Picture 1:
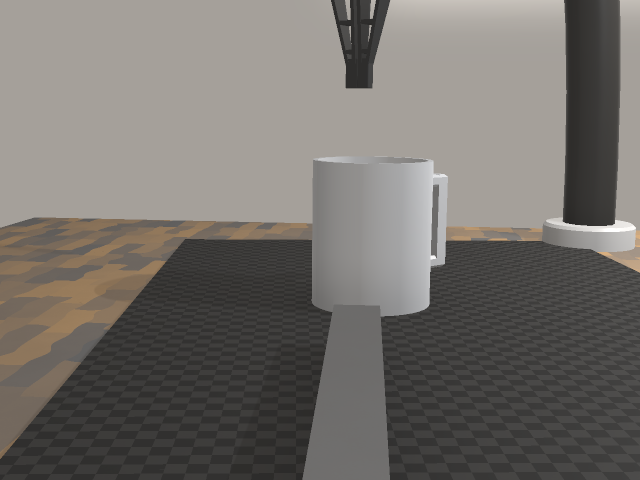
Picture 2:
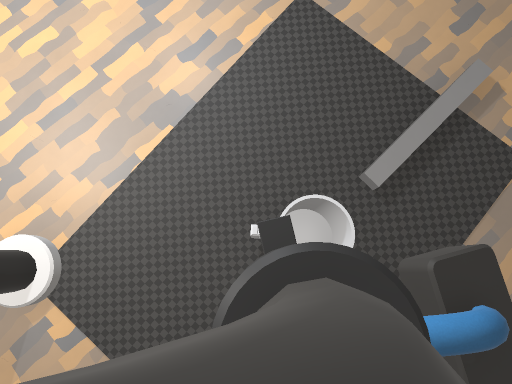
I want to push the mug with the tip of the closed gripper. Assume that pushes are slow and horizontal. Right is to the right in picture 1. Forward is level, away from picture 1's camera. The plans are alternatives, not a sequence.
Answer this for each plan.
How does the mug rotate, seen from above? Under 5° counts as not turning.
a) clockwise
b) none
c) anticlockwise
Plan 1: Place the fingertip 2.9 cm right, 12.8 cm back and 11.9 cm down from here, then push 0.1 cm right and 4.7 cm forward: c
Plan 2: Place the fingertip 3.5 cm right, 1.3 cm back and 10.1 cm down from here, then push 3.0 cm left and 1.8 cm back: c
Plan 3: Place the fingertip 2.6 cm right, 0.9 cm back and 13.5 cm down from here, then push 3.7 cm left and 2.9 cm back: c
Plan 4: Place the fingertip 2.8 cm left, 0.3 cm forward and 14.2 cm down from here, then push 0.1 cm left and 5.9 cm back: c
